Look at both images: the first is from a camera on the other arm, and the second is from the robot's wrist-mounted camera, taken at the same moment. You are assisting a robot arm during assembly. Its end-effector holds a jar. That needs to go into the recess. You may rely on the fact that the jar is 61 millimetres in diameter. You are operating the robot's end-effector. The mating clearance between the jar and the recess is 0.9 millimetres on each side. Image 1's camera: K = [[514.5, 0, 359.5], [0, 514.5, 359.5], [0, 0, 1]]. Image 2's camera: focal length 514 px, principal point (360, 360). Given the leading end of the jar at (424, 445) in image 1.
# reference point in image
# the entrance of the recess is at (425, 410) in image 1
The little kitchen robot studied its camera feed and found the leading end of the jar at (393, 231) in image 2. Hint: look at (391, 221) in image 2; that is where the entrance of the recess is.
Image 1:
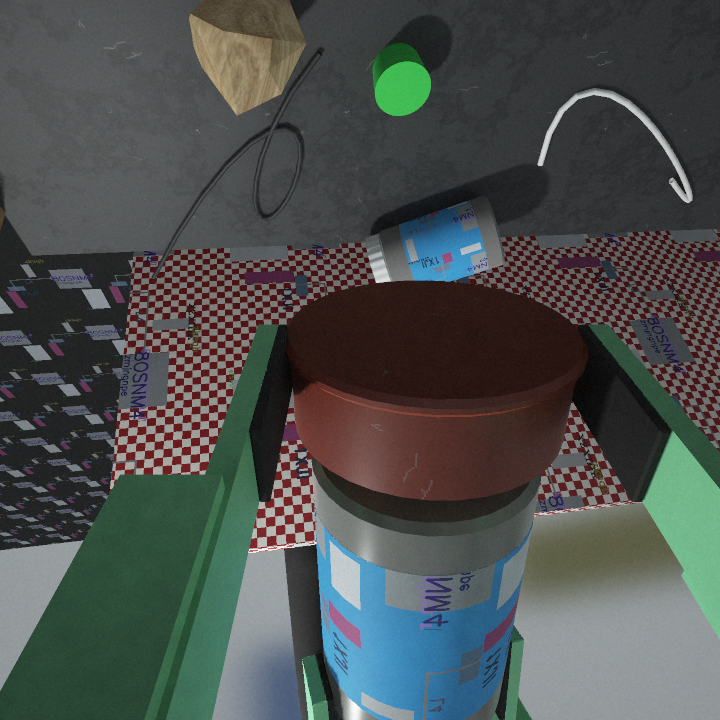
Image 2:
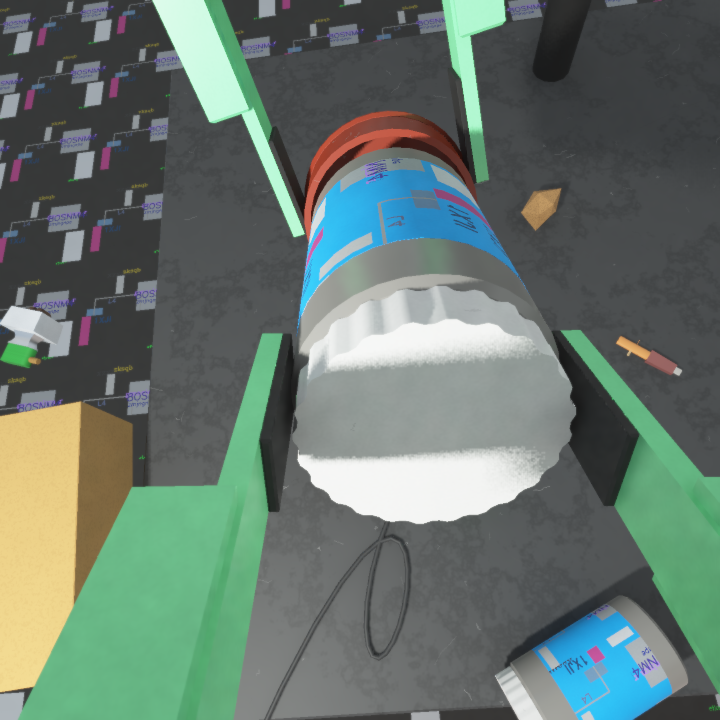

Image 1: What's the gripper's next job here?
It's lined up and straight, so push it straight in.
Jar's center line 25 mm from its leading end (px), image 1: (420, 515)
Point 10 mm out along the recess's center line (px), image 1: (423, 441)
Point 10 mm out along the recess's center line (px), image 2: (393, 231)
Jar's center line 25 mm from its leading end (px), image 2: (398, 260)
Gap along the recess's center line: 10.9 mm
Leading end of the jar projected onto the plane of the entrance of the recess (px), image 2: (391, 220)
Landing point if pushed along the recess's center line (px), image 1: (426, 410)

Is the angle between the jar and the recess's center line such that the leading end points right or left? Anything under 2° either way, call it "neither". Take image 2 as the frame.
neither

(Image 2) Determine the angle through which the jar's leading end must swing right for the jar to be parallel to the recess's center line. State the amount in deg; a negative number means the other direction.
0
